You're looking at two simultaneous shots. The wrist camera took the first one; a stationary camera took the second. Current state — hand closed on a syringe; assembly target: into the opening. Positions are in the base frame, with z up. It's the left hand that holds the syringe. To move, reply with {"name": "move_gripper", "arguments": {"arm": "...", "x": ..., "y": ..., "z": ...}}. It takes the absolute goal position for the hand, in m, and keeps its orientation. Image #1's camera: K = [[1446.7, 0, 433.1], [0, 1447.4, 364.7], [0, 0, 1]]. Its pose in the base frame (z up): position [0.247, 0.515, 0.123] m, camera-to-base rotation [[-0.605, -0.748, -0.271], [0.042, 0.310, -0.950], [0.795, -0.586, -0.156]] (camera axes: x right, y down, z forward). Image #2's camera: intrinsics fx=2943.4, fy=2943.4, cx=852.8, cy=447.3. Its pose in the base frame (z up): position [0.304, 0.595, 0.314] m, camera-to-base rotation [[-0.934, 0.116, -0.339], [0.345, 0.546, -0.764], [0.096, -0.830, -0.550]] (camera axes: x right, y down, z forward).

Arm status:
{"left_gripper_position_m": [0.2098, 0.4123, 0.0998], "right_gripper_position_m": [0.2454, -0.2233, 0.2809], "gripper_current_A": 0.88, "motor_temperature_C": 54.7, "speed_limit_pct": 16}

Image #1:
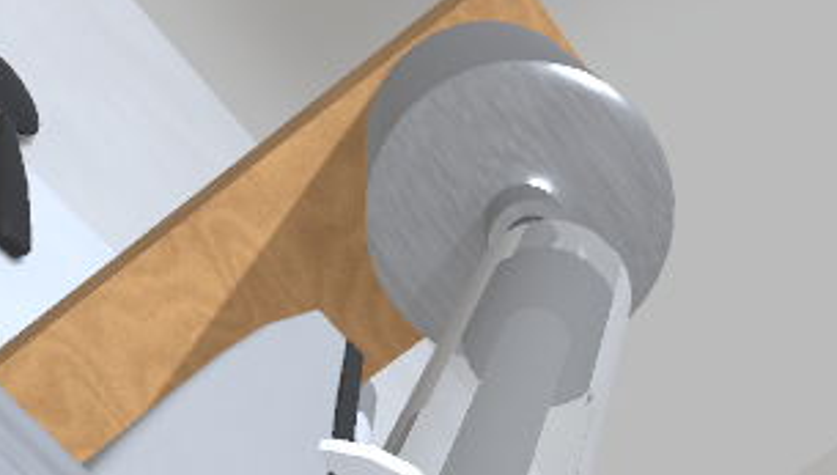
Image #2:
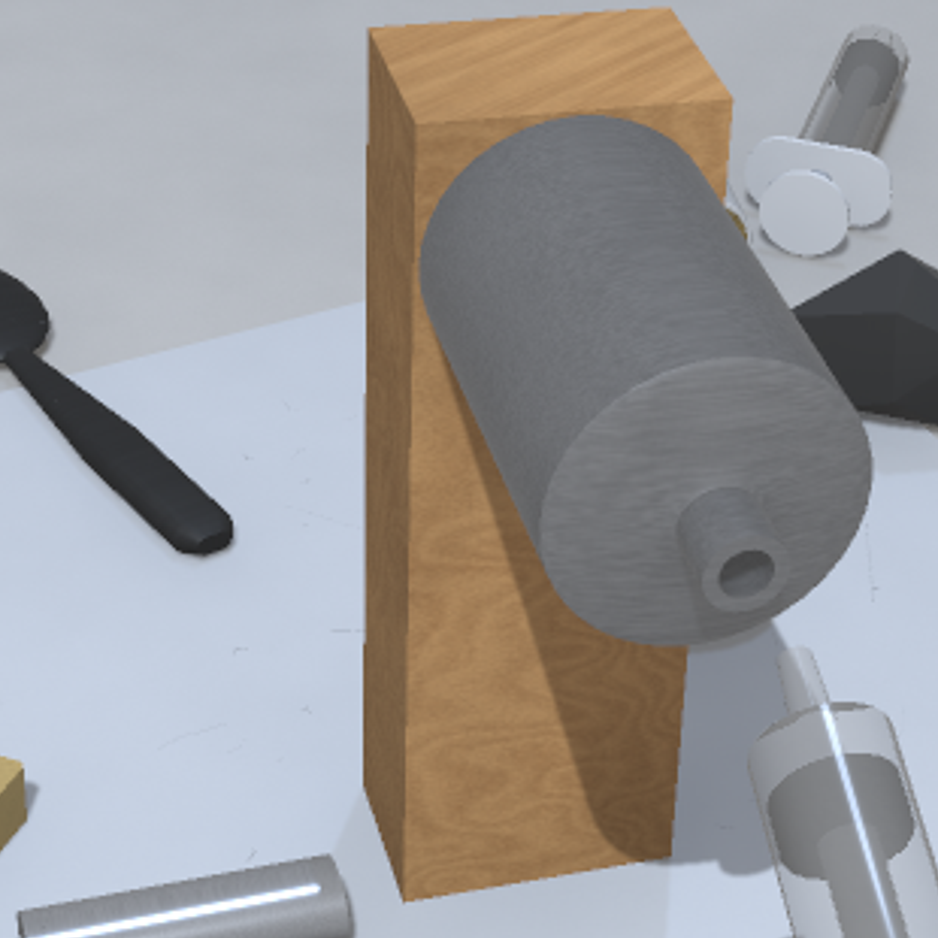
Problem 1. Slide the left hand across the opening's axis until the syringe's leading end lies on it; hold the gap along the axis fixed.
{"name": "move_gripper", "arguments": {"arm": "left", "x": 0.2083, "y": 0.4123, "z": 0.0964}}
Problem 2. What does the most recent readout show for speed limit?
16%
